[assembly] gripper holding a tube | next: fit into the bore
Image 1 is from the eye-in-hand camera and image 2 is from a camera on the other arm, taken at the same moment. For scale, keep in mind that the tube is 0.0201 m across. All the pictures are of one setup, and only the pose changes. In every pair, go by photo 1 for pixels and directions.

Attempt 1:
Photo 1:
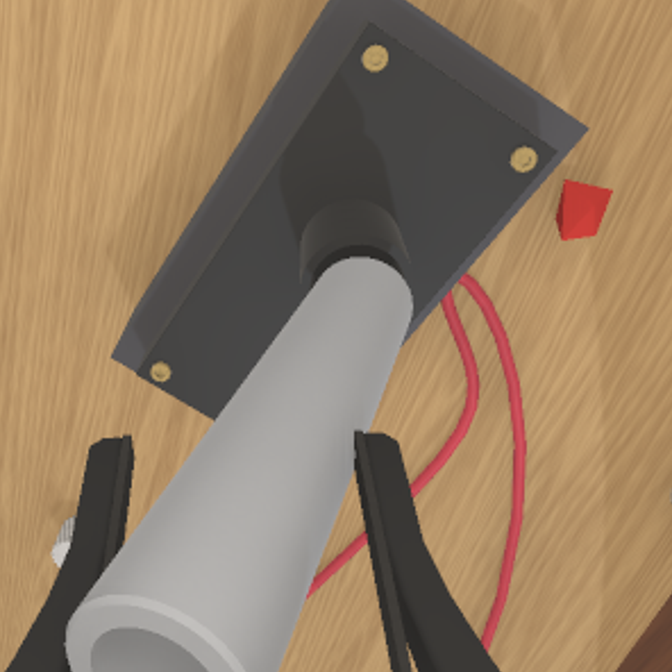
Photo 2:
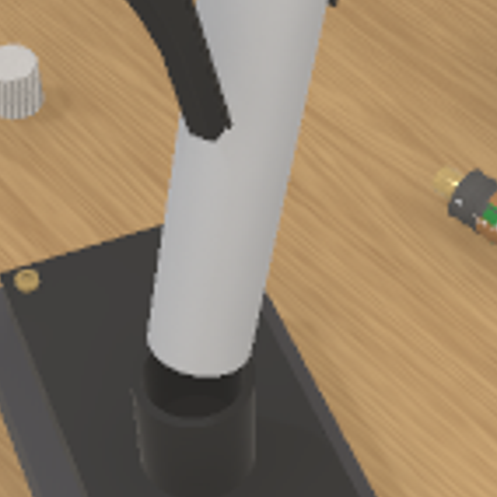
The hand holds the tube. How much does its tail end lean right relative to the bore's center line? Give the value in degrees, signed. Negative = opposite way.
-14
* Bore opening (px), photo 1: (357, 289)

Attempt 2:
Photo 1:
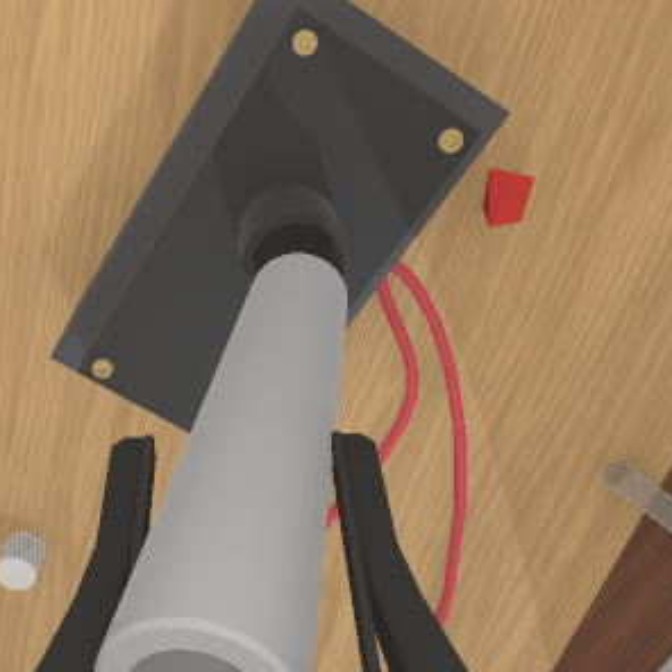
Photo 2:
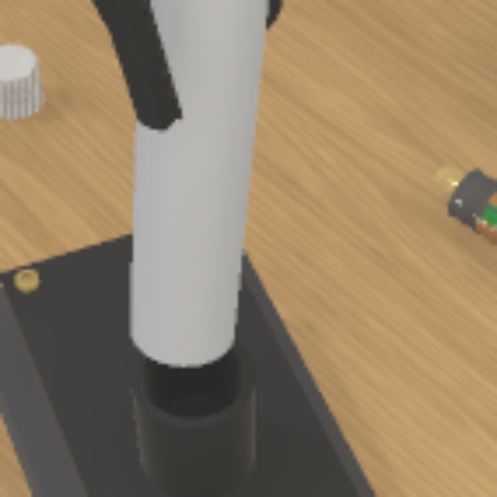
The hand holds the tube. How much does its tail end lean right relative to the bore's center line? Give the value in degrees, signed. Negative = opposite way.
-10
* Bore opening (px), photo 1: (297, 268)
